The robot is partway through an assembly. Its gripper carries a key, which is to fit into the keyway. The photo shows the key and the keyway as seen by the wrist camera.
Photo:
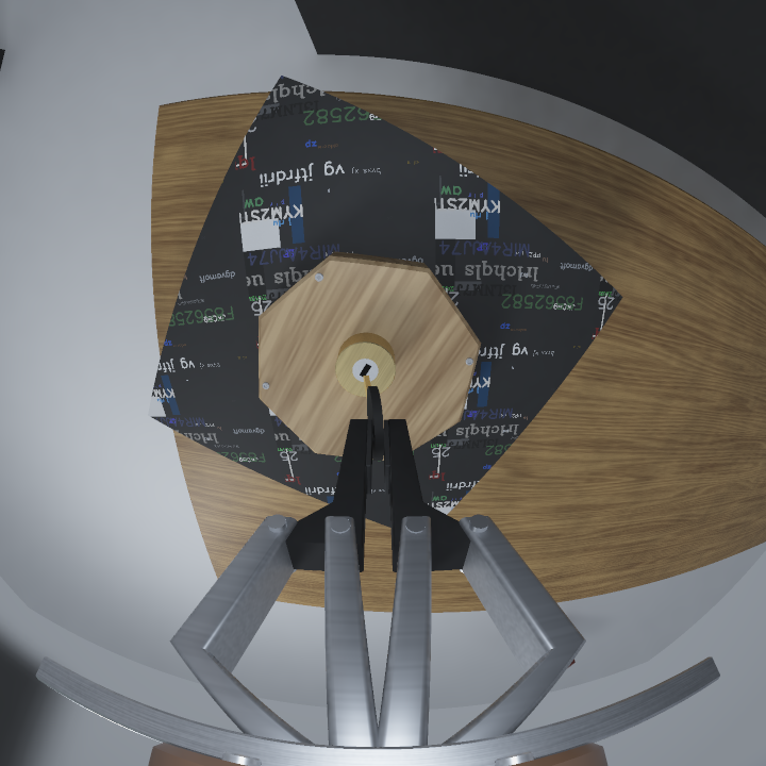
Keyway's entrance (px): x=365, y=370
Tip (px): x=365, y=378
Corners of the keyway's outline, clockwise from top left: x=366, y=363, x=371, y=366, x=364, y=377, x=359, y=375
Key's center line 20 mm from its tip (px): x=370, y=403
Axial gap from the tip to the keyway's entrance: 1.01 cm
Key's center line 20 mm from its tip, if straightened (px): x=364, y=400
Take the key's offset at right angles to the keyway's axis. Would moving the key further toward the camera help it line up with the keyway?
No
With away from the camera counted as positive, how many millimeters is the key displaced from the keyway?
-1.0 mm
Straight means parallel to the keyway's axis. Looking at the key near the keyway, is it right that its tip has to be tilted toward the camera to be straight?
No
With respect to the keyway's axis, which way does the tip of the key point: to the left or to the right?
Left
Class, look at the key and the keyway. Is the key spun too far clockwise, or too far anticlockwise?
anticlockwise
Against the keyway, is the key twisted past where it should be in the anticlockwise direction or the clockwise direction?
anticlockwise
